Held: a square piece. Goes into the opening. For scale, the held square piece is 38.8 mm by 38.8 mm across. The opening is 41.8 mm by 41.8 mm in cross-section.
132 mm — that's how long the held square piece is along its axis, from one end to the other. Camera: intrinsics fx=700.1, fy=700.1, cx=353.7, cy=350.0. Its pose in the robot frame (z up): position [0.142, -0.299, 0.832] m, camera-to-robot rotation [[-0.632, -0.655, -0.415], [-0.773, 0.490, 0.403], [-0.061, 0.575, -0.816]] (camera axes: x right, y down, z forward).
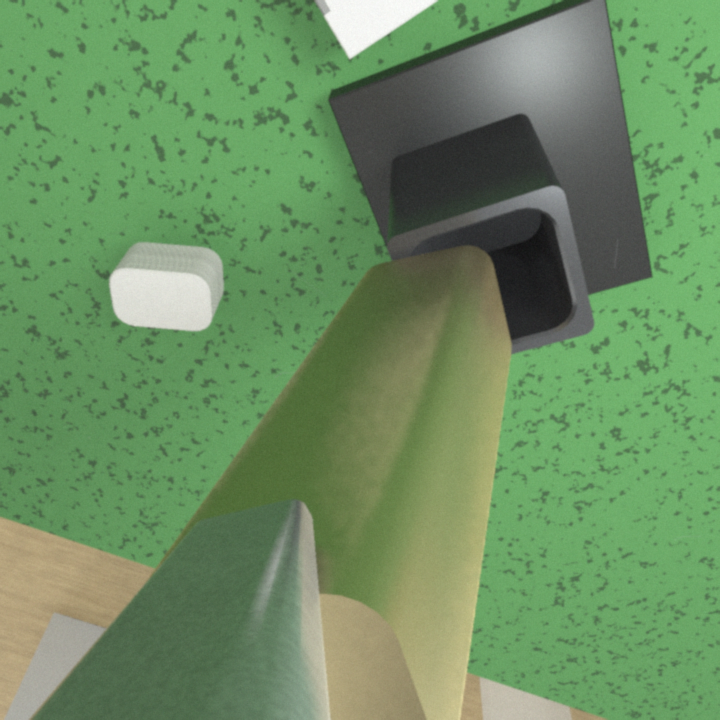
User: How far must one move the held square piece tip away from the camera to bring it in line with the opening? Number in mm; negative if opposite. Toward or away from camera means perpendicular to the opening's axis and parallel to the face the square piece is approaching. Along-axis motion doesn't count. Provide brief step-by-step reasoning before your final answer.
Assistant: Tip at [436, 316], opening at [493, 287]
Gap along the axis ≈ 7.0 mm
Pushed straight in, it lands at [435, 304]
Its miss has a component of 8.7 px away from the camera
Scale that way ≈ 2.87 px/mm
Offset = 8.7 / 2.87 = 3.0 mm
So: -3.0

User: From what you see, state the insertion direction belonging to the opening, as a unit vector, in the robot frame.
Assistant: [0.00, 0.00, -1.00]

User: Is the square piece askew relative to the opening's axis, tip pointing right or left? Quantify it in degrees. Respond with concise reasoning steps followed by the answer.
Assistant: Tip at [436, 316]
50 mm back along its center line: [403, 400]
If it were straight, that would be at [444, 430]
The difference has a component of 34.9 px left
At about 4.27 px/mm, that's 34.9 / 4.27 = 8.2 mm
Its tail end leans asin(8.2 / 50) = 9° that way, so its tip points right
So: 9° right

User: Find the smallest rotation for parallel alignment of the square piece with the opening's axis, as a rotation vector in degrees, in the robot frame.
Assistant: [4, -14, 0]

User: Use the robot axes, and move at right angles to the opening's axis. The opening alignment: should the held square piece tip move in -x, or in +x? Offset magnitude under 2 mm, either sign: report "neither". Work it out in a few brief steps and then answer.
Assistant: Move right ≈ 17.5 mm, along [-0.46, -0.89, 0.00]
Move away from the camera ≈ -3.0 mm, along [-0.89, 0.46, 0.00]
x: 17.5 × -0.46 + -3.0 × -0.89 = -5.4 mm
So: -x

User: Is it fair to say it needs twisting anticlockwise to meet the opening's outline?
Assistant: Yes

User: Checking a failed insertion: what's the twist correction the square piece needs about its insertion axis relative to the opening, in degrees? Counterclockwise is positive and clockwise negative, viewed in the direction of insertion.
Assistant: 3°

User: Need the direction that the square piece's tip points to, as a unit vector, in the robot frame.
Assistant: [-0.24, -0.06, -0.97]

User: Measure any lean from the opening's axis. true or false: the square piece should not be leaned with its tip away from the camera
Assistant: true

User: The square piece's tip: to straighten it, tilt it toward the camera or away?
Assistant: Toward, by 11°.

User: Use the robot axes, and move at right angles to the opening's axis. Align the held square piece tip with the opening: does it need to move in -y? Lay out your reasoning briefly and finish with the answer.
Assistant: Move right ≈ 17.5 mm, along [-0.46, -0.89, 0.00]
Move away from the camera ≈ -3.0 mm, along [-0.89, 0.46, 0.00]
y: 17.5 × -0.89 + -3.0 × 0.46 = -17.0 mm
So: yes
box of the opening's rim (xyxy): [403, 202, 578, 359]
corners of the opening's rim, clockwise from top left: [403, 248], [548, 202], [578, 324], [446, 359]
